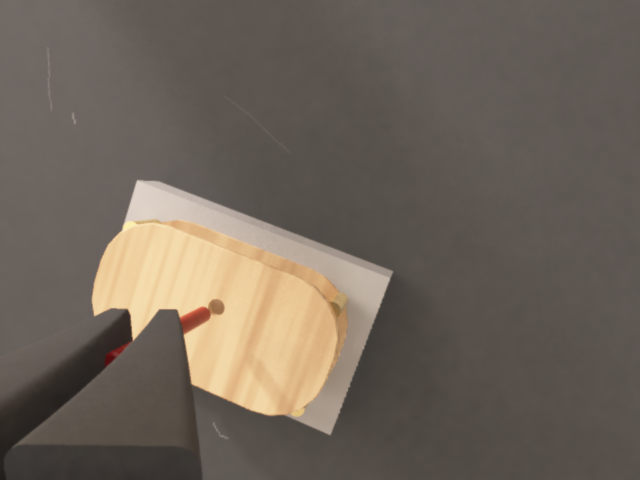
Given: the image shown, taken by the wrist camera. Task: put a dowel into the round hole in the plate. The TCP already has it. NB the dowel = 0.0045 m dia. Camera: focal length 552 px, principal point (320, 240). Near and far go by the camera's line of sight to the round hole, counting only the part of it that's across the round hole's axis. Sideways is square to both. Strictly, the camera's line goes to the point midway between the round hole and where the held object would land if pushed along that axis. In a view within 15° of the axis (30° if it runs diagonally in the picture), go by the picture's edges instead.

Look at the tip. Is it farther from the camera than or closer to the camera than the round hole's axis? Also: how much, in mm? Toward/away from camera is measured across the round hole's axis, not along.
0 mm
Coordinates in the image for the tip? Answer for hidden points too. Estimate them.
(203, 314)
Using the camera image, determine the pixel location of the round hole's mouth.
(216, 307)
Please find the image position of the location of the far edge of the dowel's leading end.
(198, 316)
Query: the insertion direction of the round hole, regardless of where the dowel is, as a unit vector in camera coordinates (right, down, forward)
[0.19, -0.08, 0.98]
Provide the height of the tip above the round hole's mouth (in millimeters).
9 mm
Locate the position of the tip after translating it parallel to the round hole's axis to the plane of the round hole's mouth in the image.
(216, 307)
